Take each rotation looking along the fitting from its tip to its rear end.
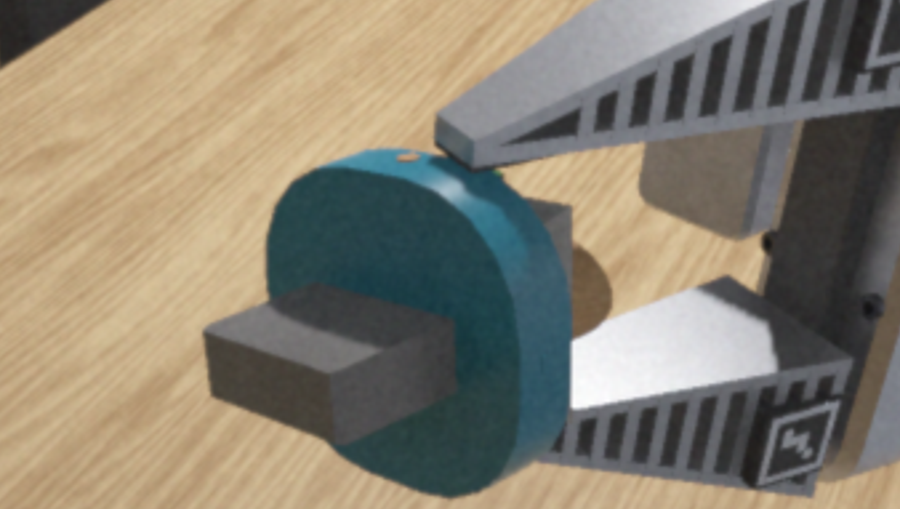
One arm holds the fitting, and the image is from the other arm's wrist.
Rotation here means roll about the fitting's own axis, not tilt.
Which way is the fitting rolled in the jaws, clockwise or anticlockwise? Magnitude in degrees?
Anticlockwise, 11°

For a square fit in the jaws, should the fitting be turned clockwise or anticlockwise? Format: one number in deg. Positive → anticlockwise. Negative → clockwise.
-11
